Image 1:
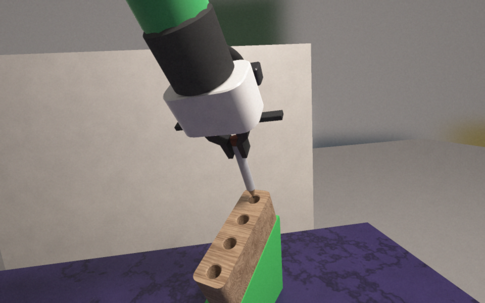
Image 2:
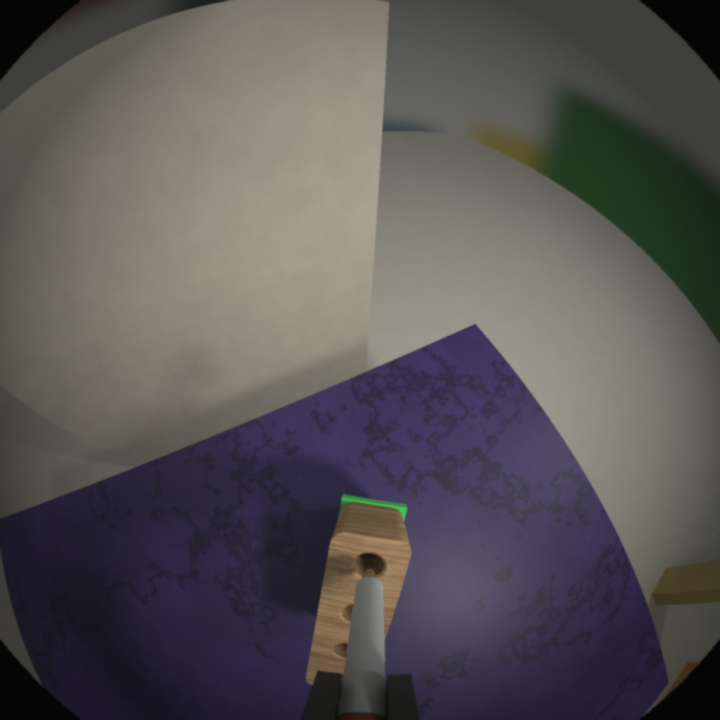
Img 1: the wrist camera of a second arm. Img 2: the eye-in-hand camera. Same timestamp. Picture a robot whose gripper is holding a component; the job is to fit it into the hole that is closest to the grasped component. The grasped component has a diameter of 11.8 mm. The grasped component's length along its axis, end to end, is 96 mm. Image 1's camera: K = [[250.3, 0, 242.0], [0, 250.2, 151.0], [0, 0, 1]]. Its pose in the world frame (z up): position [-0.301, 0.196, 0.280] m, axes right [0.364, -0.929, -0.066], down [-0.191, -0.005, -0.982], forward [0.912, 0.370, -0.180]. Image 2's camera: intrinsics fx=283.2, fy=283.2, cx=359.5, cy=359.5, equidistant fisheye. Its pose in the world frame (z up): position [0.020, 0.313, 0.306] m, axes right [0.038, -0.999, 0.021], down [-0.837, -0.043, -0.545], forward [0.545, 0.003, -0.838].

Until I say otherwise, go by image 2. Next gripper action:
It's lined up and straight, so guide it straight in.
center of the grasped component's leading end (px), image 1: (254, 197)
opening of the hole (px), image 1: (253, 199)
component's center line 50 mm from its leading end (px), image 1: (244, 168)
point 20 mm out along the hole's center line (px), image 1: (250, 187)
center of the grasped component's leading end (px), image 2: (370, 567)
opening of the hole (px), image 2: (368, 566)
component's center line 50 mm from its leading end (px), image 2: (366, 636)
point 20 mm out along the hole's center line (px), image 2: (367, 589)
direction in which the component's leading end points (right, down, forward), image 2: [0.05, 0.17, 0.98]
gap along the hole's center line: 0.15 cm
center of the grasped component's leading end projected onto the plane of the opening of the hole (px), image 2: (370, 565)
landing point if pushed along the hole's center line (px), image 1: (254, 198)
